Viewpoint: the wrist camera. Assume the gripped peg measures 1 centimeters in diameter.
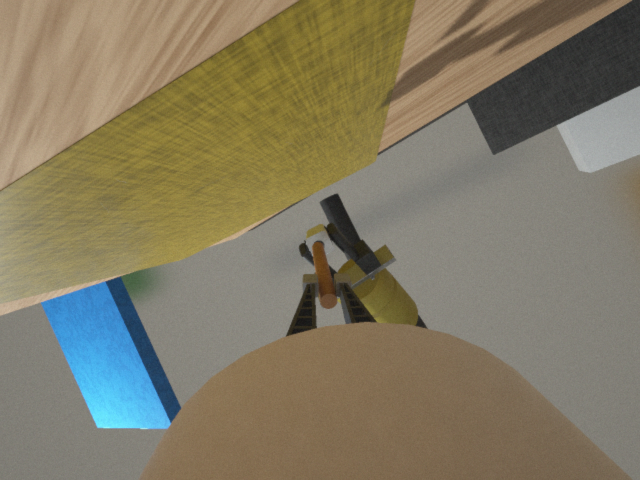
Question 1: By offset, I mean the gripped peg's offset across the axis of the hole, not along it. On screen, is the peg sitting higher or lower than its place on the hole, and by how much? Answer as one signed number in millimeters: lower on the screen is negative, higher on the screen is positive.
+2 mm
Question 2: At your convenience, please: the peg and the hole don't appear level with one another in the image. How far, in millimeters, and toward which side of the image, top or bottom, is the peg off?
Toward the top, 2 mm
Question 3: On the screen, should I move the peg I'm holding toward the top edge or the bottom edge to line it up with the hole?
bottom
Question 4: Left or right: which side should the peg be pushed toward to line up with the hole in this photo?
right
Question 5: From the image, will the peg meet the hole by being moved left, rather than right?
No
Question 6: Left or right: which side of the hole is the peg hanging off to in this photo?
left
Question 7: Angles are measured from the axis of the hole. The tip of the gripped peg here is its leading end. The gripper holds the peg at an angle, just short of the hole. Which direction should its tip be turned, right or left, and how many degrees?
Right, 3 degrees
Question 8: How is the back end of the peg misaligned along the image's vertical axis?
Tilted down
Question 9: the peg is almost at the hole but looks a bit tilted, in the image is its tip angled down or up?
its tip is angled up.
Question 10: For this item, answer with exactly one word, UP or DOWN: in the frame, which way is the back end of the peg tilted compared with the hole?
DOWN
